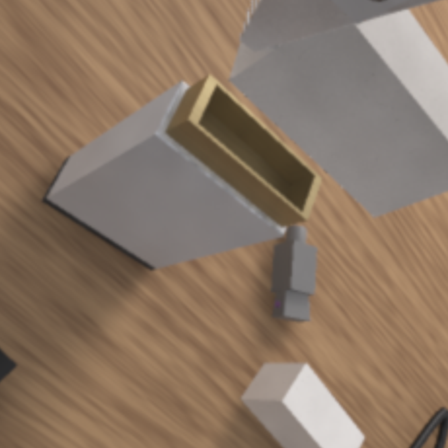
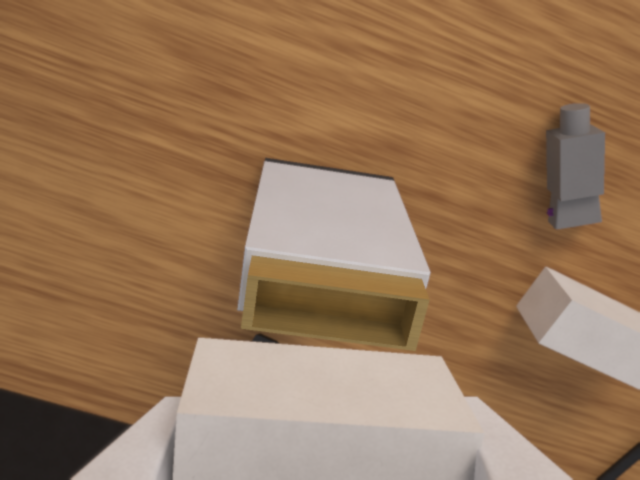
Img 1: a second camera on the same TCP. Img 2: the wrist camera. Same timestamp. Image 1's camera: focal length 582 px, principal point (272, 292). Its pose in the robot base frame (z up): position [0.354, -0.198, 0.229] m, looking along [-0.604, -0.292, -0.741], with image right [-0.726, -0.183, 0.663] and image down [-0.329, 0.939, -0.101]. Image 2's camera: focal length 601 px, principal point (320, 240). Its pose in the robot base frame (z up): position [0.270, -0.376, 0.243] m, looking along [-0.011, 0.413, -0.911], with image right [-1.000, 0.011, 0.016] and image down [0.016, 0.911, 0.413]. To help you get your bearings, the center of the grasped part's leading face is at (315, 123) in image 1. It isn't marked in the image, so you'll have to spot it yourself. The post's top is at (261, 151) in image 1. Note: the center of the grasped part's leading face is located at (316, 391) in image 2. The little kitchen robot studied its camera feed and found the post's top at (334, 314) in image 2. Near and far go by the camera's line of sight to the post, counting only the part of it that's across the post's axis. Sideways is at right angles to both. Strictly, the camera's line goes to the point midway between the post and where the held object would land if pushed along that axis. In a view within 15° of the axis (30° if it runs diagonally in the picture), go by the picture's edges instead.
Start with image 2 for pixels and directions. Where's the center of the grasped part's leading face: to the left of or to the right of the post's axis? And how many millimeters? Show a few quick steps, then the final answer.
Leading end at (316, 391), post at (334, 314)
Gap along the axis ≈ 28.5 mm
Pushed straight on, it lands at (315, 326)
Its miss has a component of 19.7 px to the left
Scale that way ≈ 3.61 px/mm
Offset = 19.7 / 3.61 = 5.5 mm
Answer: 5.5 mm left
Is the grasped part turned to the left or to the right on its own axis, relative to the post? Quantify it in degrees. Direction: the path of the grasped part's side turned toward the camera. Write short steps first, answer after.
Across its leading end, its midline runs from (195, 383) to (432, 400)
Matched to the post, that would run from (195, 379) to (431, 403)
So it's rolled about 2° to the left
Answer: 2° left
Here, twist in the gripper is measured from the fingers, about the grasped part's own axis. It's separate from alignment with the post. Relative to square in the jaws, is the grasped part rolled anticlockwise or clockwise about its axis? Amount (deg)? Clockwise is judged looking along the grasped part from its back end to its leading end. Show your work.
Across its leading end, its midline runs from (195, 383) to (432, 400)
Square in the fingers, that would run from (195, 396) to (434, 387)
So it's rolled about 7° clockwise
Answer: 7° clockwise
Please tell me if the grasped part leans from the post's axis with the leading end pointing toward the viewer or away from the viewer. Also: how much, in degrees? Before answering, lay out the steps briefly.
If it were straight, the grasped part would be seen about 39° from end-on
It's seen about 31° from end-on
Its back end leans 39 - 31 = 8° toward the viewer, so its leading end points away from the viewer
Answer: 8° away
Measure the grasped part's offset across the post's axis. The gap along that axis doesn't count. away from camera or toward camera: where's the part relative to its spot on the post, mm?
away from camera, 3.5 mm
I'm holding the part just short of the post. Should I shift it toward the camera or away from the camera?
I should shift it toward the camera.
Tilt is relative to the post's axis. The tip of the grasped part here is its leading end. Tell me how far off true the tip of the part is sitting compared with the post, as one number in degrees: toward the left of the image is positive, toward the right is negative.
3°
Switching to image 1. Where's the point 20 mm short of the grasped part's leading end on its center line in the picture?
(381, 88)
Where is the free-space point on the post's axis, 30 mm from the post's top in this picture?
(335, 119)
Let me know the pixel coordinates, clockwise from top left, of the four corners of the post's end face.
(209, 73), (322, 178), (307, 220), (188, 119)
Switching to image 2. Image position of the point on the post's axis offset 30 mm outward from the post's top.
(339, 382)
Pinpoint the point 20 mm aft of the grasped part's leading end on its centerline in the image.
(322, 443)
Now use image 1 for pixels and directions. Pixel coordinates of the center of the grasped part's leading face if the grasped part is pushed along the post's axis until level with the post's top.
(245, 153)
